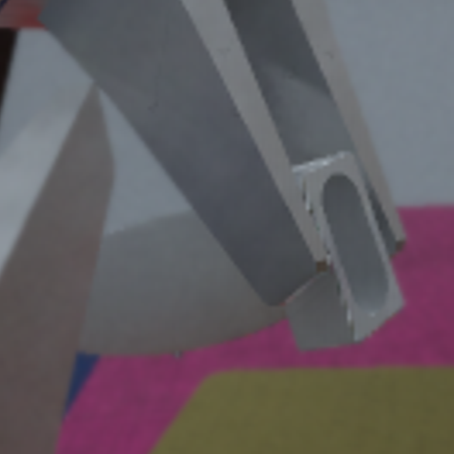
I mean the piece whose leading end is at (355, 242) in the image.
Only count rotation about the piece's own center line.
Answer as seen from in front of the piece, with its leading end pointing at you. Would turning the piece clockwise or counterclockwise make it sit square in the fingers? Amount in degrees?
12° clockwise

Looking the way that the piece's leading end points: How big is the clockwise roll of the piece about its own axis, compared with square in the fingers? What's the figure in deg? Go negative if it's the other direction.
+12

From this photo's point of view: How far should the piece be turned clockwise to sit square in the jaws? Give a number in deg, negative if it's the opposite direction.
+12

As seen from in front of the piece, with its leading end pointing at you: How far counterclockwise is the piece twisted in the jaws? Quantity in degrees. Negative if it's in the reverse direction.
+12
